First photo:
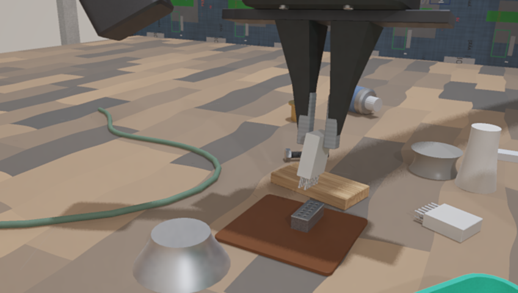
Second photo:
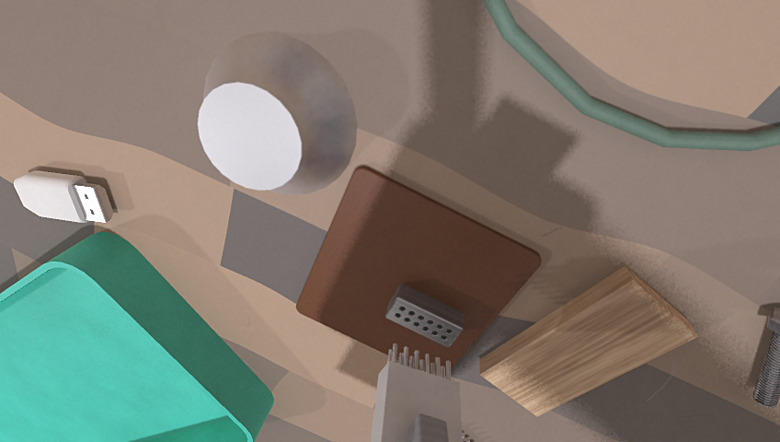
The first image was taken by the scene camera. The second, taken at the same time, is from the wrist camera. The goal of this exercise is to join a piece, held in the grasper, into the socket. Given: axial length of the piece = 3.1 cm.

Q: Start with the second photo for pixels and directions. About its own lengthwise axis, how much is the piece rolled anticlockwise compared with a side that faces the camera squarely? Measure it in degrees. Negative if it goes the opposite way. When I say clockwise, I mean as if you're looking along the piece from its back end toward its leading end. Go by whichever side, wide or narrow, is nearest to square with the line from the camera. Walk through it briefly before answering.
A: Across its leading end, its midline runs from (393, 347) to (445, 364)
Square to the camera, that would run from (390, 354) to (448, 358)
So it's rolled about 24° clockwise
So: -24

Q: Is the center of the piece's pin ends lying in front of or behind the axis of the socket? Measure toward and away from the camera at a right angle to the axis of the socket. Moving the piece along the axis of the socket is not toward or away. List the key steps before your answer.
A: The second photo: leading end at (419, 356), socket at (423, 323)
The first photo: leading end at (308, 185), socket at (308, 209)
Let g be the gap along the axis, d the offset away from the second photo's camera, and s the offset to the right in the second photo
s ≈ 0.5 mm
In the second photo it looks 9.6 mm out along the axis: 0.7 g + 0.72 d = 9.6
In the first photo it looks -1.0 mm across the axis (right is positive): 1.0 d + 0.03 s = -1.0
Solving: g = 14.8 mm, d = -1.0 mm
So: In front

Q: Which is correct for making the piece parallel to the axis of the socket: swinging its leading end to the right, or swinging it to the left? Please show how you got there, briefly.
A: Leading end at (419, 356)
10 mm back along its center line: (418, 387)
If it were straight, that would be at (415, 383)
The difference has a component of 4.0 px to the right
At about 3.58 px/mm, that's 4.0 / 3.58 = 1.1 mm
Its back end leans asin(1.1 / 10) = 6° that way, so its leading end points to the left
So: Right

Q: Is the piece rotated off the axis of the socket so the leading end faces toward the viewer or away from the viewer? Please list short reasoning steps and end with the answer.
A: If it were straight, the piece would be seen about 48° from end-on
It's seen about 58° from end-on
Its back end leans 58 - 48 = 10° away from the viewer, so its leading end points toward the viewer
So: Toward
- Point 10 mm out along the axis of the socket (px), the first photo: (309, 193)
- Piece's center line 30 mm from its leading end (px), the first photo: (319, 135)
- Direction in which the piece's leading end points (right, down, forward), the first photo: [-0.19, 0.95, 0.24]
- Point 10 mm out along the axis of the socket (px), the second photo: (419, 346)
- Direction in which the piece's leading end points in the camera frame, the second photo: [0.09, -0.63, 0.77]
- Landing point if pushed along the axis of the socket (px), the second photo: (425, 321)
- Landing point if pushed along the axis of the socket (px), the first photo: (306, 208)

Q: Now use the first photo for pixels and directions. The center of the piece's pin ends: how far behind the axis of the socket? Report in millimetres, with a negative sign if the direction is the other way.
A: 0.5

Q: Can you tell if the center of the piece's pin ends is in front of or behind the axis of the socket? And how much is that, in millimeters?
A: Behind, 0.5 mm

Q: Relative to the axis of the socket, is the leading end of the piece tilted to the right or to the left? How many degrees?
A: Left, 9°

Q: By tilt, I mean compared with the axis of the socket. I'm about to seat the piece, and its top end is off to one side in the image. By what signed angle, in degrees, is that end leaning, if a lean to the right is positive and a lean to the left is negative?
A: 9°
